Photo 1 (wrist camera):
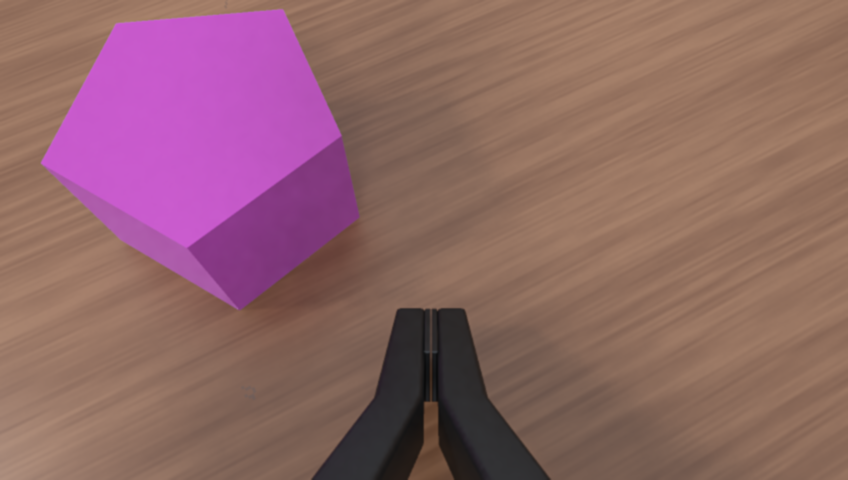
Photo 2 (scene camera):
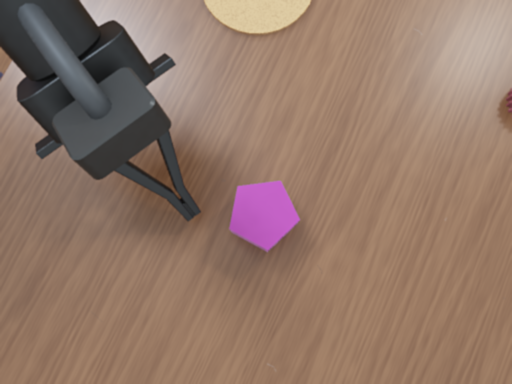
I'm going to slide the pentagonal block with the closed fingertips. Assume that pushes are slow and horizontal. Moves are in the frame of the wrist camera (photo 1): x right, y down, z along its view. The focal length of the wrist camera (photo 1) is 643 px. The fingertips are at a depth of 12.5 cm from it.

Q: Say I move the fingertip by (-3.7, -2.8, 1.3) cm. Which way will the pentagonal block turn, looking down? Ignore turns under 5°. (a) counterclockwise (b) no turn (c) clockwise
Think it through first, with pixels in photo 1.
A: The push goes from (431, 331) to (259, 192).
In photo 1, it goes mostly left.
The center of mass is at (220, 157). Projected to the push's height, it's at (228, 170).
The push's line passes through the center of mass.
Pushing left, through the center of mass, slides it with almost no turn.
Answer: b
